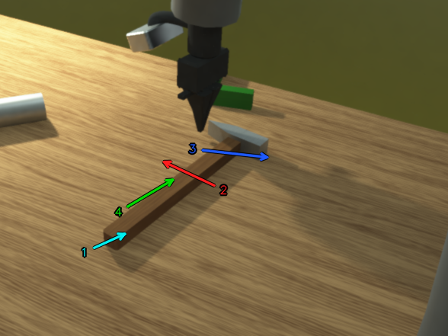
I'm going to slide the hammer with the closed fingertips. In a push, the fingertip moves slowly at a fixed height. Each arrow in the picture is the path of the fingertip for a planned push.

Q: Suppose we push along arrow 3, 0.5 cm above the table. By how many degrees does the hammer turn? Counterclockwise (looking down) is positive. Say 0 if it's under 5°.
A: 47
